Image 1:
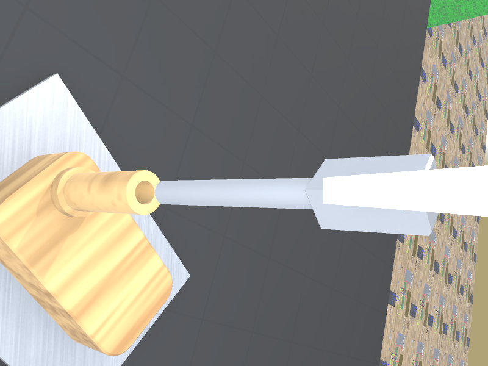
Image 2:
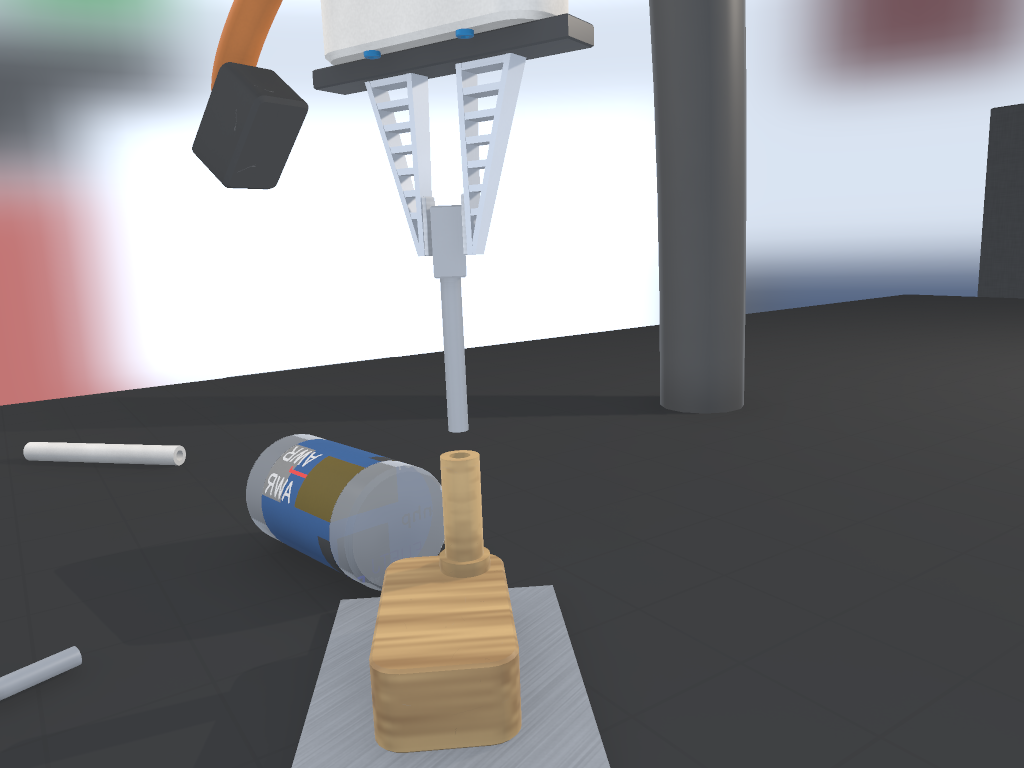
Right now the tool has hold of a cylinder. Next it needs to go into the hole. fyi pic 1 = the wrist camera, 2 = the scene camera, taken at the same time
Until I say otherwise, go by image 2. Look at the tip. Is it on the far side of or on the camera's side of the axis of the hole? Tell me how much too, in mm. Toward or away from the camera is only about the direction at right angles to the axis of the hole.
0 mm
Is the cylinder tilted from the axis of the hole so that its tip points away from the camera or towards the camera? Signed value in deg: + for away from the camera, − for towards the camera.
0
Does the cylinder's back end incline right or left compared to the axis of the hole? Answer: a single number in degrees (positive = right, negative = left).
0
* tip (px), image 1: [164, 192]
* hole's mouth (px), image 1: [145, 192]
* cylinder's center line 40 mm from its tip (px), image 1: [287, 193]
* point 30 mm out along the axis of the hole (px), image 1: [224, 193]
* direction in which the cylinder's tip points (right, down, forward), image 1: [-0.77, 0.01, 0.64]
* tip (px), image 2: [458, 430]
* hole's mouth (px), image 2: [459, 455]
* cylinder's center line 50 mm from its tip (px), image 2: [450, 270]
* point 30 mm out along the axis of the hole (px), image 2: [455, 362]
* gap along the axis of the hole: 8 mm
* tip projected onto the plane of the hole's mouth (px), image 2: [459, 455]
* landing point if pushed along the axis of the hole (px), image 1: [144, 192]
